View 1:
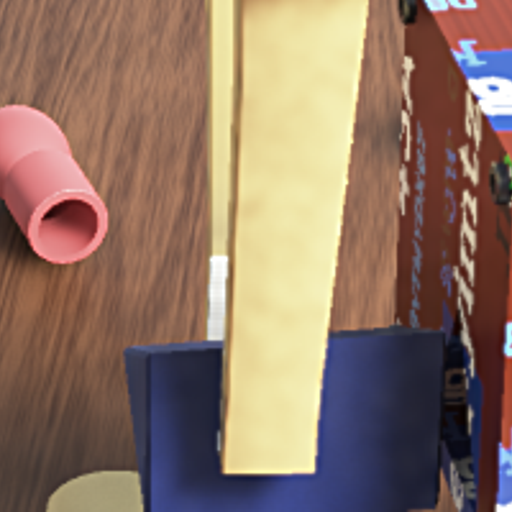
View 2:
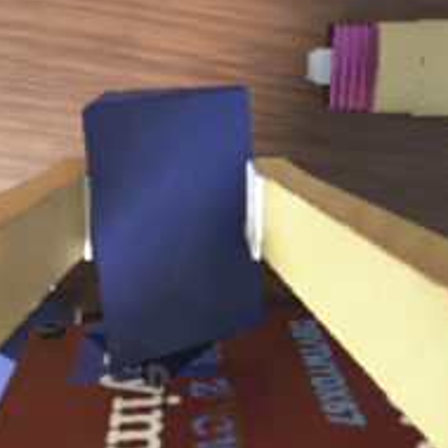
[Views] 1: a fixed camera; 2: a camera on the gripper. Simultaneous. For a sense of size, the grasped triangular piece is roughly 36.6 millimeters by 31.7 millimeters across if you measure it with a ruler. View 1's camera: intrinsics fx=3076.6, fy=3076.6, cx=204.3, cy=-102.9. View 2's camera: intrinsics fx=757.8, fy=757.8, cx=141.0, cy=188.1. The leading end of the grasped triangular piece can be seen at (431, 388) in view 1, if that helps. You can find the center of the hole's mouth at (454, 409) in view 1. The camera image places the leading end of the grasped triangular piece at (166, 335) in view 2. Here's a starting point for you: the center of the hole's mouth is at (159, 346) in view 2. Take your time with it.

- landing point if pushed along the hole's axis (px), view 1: (453, 386)
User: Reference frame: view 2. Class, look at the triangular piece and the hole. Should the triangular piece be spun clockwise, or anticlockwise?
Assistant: anticlockwise
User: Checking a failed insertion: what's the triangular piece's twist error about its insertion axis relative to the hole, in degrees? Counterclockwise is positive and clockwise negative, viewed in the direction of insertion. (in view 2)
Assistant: -31.1°
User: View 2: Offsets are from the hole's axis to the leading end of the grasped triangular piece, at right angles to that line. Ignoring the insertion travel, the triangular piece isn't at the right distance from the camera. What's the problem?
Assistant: It's too close to the camera.
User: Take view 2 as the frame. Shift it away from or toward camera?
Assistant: Away
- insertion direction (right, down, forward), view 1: [0.99, -0.05, 0.14]
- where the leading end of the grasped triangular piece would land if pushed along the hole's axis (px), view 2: (168, 352)
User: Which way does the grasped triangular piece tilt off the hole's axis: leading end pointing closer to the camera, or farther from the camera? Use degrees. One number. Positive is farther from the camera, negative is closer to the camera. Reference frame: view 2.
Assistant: 0.0
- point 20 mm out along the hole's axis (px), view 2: (151, 260)
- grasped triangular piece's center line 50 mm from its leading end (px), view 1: (152, 409)
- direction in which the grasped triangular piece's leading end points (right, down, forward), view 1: [0.99, -0.05, 0.15]
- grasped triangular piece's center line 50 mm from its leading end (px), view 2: (145, 105)
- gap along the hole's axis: 4.0 mm
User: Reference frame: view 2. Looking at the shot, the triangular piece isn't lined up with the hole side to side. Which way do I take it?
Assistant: Left
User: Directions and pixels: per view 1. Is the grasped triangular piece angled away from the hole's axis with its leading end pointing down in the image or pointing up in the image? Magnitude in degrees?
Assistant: 0.0 degrees
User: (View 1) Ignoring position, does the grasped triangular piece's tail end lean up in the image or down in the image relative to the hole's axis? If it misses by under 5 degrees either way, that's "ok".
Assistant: ok
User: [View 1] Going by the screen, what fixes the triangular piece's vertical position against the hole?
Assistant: Bring it lower
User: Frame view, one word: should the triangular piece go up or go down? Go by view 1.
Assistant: down
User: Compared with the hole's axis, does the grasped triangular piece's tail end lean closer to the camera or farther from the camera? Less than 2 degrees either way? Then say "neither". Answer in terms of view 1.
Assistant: neither
